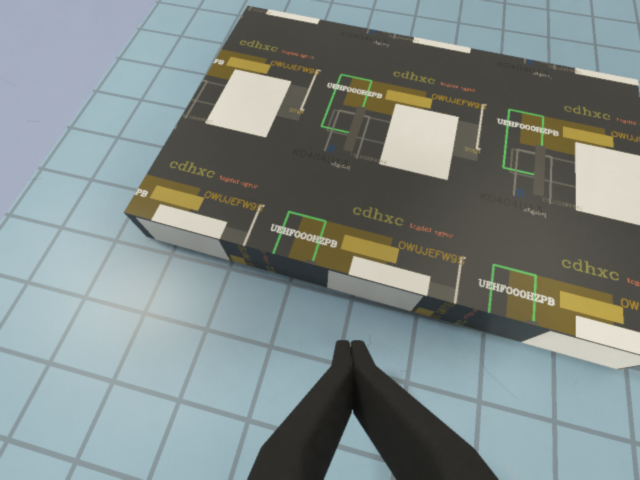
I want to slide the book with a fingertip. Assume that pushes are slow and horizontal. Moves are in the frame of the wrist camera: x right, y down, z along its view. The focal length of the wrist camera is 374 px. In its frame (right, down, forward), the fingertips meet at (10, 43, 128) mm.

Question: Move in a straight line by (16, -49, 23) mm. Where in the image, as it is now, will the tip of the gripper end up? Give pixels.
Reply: (385, 225)

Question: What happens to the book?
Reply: It slides along with almost no turn.

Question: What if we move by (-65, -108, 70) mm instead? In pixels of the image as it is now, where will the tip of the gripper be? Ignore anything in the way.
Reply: (216, 116)

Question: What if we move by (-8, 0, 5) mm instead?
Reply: (326, 359)

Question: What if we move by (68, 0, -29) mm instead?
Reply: (614, 400)
